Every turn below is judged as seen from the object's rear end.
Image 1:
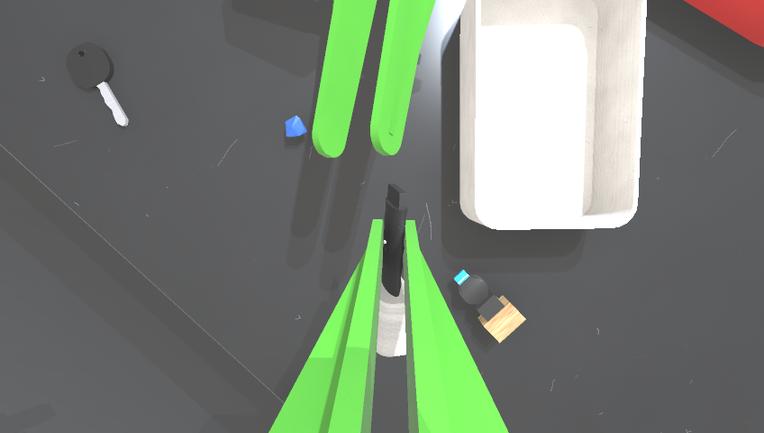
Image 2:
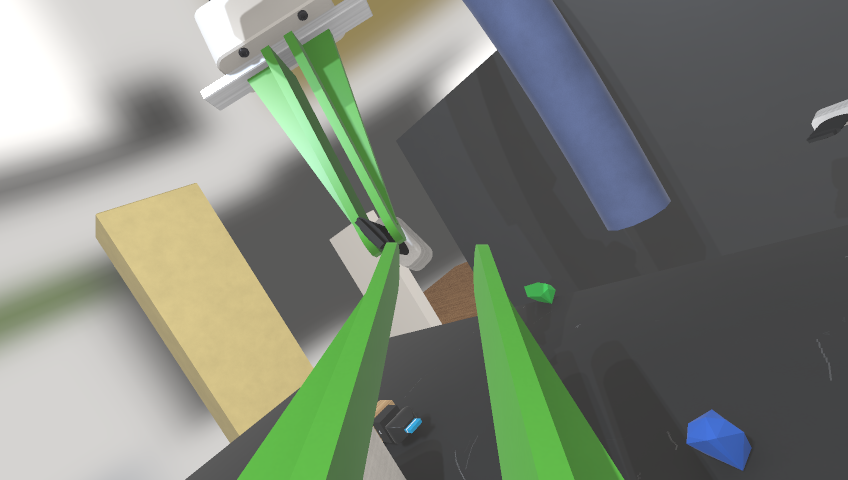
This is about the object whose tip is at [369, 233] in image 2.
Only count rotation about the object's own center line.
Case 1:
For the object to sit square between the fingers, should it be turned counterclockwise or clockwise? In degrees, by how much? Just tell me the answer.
Counterclockwise, 17 deg
